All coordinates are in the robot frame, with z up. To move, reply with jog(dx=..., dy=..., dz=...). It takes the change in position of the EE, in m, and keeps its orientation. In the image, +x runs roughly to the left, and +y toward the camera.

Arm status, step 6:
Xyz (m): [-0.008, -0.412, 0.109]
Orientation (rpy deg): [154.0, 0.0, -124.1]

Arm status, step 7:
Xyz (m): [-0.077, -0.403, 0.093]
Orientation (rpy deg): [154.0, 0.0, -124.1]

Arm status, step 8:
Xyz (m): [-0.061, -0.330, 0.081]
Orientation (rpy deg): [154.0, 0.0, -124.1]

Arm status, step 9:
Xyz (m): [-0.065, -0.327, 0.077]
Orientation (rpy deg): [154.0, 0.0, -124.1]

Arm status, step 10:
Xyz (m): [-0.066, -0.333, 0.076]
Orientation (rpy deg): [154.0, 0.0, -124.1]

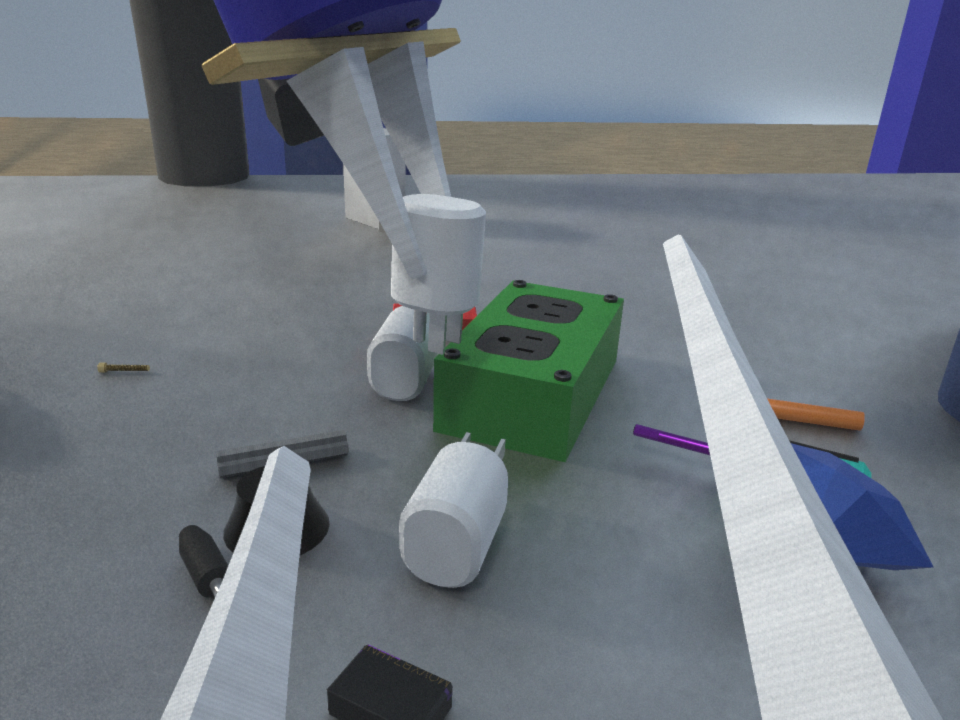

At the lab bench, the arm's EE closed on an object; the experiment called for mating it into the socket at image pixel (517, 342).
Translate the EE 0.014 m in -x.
jog(dx=-0.014, dy=0.000, dz=0.000)

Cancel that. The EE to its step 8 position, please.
jog(dx=0.005, dy=0.003, dz=0.005)

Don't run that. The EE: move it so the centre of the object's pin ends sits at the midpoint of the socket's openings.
jog(dx=-0.037, dy=-0.025, dz=-0.012)
